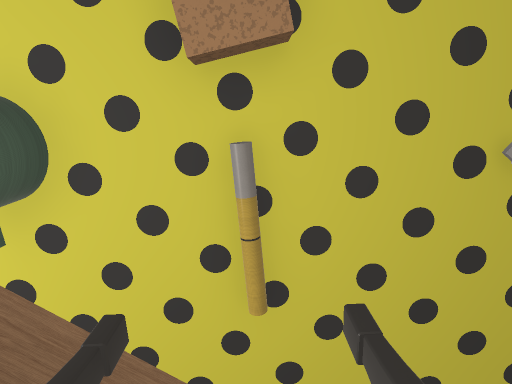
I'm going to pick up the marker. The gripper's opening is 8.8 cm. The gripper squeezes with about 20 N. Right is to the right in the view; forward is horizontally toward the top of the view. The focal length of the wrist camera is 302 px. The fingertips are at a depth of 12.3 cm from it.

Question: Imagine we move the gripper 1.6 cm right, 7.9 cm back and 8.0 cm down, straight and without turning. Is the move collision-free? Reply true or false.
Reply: true
